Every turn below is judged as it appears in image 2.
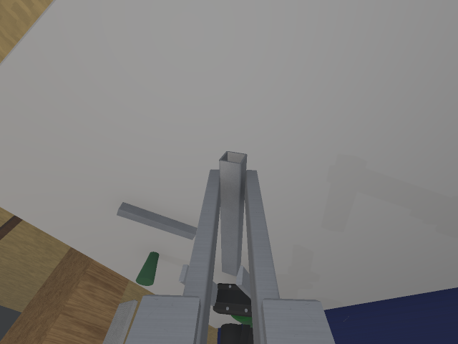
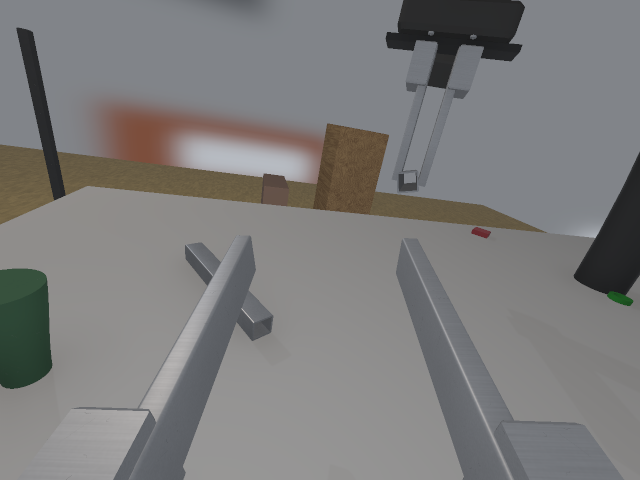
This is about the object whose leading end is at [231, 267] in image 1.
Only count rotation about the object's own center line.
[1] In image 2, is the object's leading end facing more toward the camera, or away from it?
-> toward
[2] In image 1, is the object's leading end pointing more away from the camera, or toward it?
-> away
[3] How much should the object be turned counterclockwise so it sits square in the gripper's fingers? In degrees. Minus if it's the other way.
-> -18
